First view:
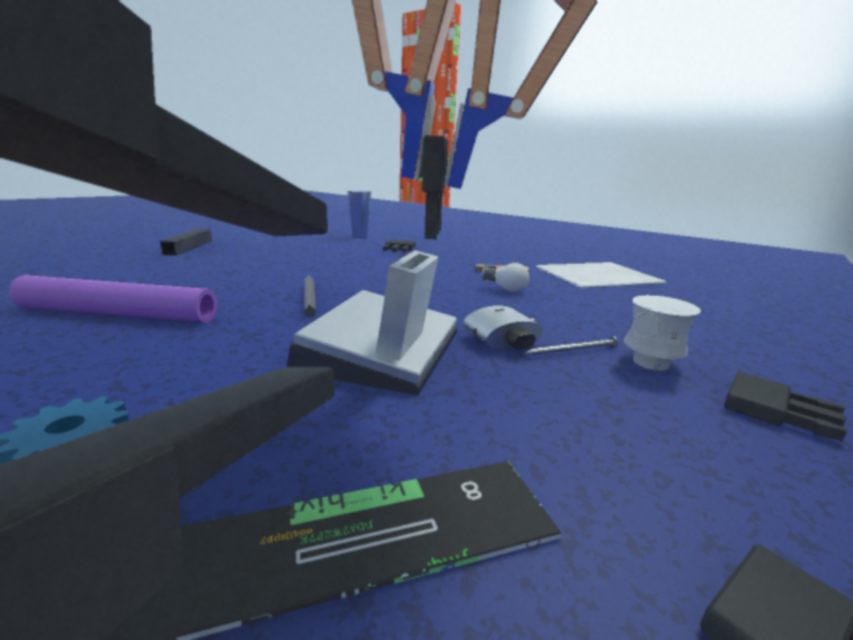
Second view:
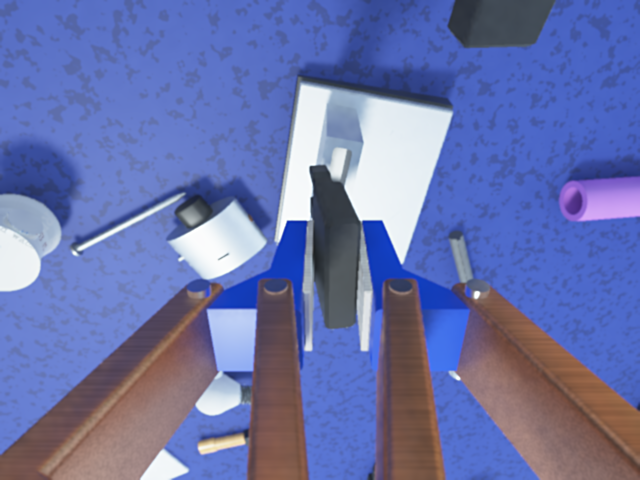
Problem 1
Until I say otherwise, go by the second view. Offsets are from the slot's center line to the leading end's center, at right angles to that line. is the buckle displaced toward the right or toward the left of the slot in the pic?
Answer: toward the left
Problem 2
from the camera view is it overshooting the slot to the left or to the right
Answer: to the left
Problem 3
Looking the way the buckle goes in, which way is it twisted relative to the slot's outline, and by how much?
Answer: Counterclockwise, 10°
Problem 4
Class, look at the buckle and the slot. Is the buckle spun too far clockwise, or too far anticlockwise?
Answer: anticlockwise
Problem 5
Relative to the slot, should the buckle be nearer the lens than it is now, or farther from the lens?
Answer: Farther
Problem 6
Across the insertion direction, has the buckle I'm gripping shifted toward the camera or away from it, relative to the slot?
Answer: It has shifted toward the camera.
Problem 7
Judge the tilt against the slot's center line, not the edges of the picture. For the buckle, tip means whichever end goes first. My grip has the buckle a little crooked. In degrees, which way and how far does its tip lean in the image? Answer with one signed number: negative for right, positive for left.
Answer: 9°
